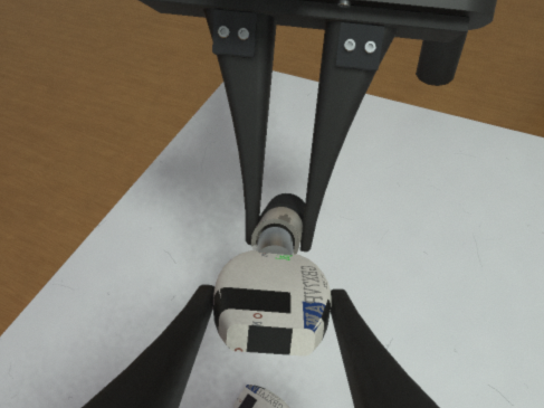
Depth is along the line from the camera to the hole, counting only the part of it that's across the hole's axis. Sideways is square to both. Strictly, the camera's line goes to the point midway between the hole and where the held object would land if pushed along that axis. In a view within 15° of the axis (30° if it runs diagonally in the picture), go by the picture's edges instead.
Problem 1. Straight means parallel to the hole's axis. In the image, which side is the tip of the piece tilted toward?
Left
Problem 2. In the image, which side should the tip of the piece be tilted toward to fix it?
Right
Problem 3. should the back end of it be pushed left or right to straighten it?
left
